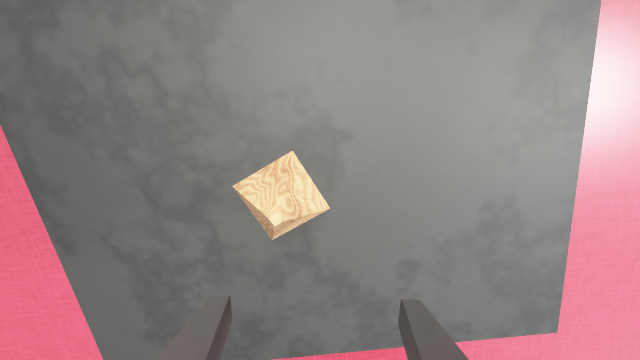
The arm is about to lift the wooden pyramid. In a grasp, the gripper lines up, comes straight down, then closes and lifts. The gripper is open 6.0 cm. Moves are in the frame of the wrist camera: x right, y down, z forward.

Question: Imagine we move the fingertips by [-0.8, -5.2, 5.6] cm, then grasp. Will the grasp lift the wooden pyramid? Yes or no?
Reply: No
